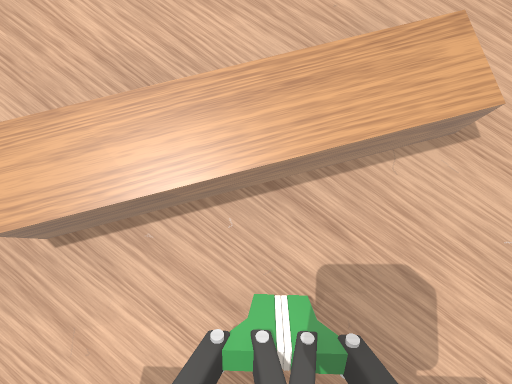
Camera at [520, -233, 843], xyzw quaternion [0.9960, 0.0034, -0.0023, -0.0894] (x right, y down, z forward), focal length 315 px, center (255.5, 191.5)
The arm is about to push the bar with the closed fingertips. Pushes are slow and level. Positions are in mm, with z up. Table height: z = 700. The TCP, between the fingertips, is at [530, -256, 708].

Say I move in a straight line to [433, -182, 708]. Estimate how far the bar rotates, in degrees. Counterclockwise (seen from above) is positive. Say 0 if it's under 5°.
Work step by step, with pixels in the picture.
The push goes from [280, 304] to [64, 131].
In the picture, it goes mostly left.
The center of mass is at [243, 130]. Projected to the push's height, it's at [244, 137].
The push's line passes below the center of mass.
Pushing left, below the center of mass, turns it clockwise.
Answer: -22
